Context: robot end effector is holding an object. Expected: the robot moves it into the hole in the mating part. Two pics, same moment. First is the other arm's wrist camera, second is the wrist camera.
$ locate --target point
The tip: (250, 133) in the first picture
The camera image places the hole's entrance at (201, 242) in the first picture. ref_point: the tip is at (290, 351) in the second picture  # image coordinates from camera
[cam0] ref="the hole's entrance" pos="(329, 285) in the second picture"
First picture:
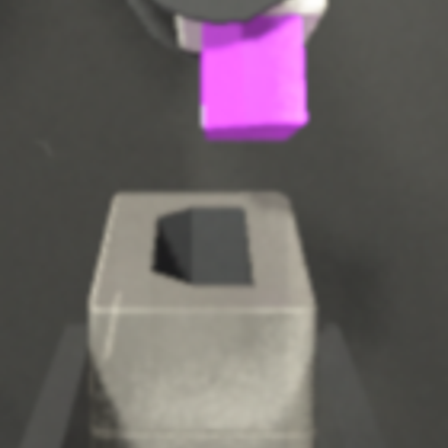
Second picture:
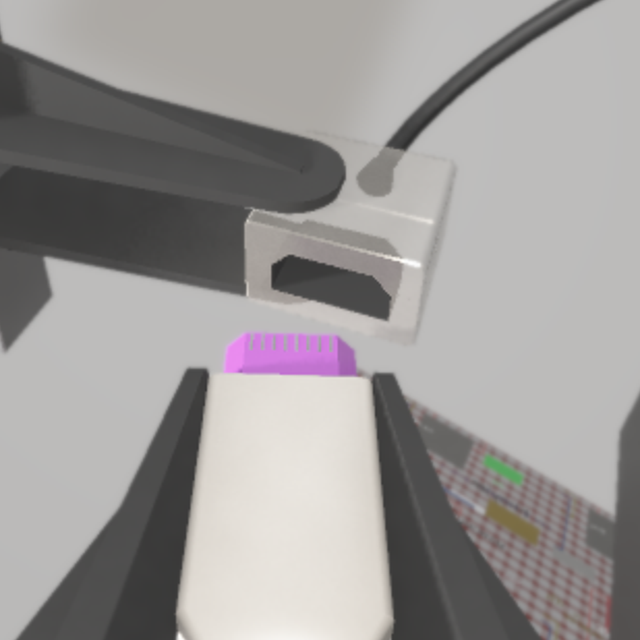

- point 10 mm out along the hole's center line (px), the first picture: (201, 151)
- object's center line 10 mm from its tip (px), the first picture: (246, 38)
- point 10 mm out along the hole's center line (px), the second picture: (312, 324)
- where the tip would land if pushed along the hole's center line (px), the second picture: (313, 300)
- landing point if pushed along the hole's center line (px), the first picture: (250, 252)
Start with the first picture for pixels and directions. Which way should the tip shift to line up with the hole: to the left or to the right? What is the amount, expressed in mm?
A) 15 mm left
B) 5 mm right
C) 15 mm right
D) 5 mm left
D
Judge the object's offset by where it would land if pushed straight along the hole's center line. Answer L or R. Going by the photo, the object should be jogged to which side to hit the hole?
L
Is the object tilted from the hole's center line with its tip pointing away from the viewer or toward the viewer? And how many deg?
toward, 18.9°
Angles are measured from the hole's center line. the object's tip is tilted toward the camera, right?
yes
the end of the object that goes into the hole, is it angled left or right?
right
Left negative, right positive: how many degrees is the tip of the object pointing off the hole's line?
1.6°
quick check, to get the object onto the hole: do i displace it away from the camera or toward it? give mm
away from the camera, 3 mm
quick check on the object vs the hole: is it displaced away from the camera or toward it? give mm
toward the camera, 3 mm
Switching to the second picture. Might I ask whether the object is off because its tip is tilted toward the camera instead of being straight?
No
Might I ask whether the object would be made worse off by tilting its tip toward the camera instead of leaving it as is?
No
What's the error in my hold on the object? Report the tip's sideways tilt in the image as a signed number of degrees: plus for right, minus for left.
-18.0°
